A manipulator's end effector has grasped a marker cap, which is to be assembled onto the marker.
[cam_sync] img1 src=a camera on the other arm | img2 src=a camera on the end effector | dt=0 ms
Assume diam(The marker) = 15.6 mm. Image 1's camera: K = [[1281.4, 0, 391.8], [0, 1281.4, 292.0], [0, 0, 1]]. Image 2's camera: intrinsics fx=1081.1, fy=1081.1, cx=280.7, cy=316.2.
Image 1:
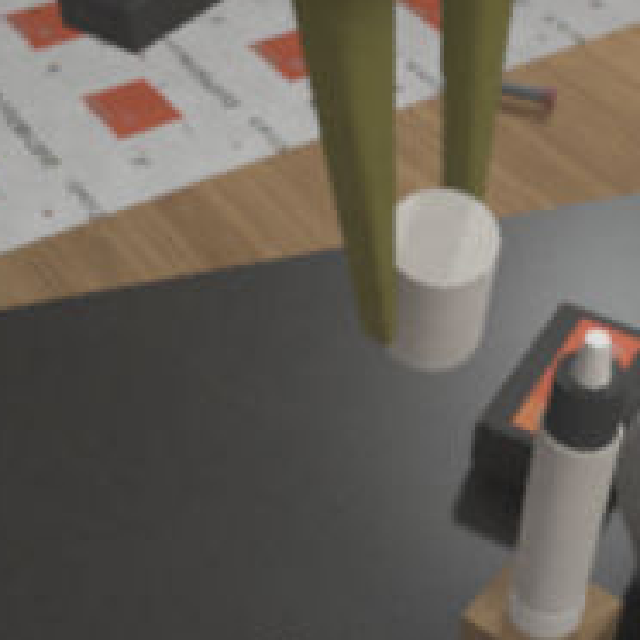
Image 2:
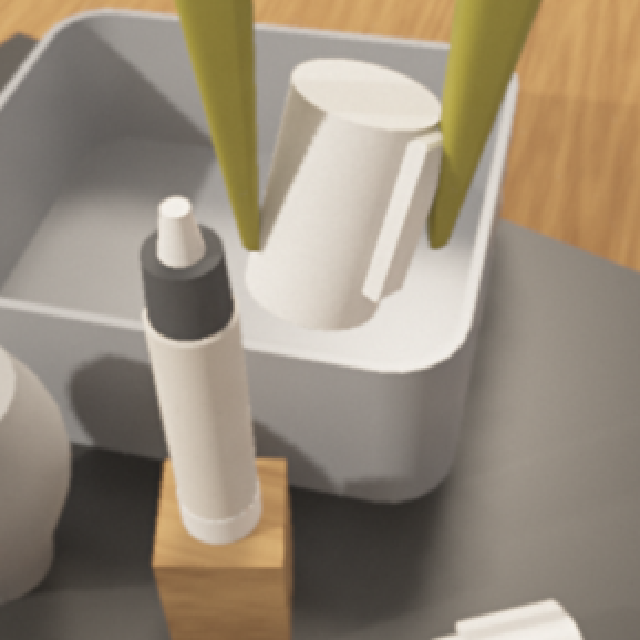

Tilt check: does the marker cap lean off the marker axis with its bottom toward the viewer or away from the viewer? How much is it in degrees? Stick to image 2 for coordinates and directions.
Toward, 9.8°

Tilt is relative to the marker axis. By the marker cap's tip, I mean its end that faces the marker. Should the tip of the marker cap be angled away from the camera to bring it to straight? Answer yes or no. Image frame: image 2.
yes

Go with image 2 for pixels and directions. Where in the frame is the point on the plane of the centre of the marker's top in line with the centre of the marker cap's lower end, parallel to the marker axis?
(313, 313)

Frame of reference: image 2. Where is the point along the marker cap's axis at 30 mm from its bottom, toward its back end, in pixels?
(367, 94)

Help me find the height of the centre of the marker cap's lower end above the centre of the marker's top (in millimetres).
4.8 mm

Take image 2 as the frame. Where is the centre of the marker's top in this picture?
(175, 207)

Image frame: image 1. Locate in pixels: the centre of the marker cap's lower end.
(430, 325)

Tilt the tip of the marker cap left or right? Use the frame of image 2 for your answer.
Right

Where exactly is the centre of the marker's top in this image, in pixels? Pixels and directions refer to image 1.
(598, 338)

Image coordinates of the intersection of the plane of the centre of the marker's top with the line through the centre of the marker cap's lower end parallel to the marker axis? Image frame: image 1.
(428, 344)

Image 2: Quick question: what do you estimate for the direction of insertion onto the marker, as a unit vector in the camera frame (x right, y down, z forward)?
[0.05, 0.69, 0.73]

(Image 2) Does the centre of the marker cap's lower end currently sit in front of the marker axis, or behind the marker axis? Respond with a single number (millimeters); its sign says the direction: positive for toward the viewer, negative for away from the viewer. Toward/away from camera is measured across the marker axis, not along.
26.1

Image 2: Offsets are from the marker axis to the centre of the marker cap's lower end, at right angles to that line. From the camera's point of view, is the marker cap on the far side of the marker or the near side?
The near side

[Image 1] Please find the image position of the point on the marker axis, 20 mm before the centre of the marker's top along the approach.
(614, 257)

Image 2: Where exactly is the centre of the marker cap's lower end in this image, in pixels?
(312, 290)

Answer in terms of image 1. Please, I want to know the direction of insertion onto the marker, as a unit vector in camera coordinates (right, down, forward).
[-0.04, 0.75, 0.66]

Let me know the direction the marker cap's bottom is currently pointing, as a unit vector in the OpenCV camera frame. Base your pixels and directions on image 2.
[-0.21, 0.80, 0.57]

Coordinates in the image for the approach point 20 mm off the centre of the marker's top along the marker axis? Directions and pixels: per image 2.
(159, 103)

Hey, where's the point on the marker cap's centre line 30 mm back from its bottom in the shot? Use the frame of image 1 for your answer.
(441, 237)

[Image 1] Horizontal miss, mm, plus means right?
-31.3 mm

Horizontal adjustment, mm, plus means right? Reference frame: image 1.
31.3 mm
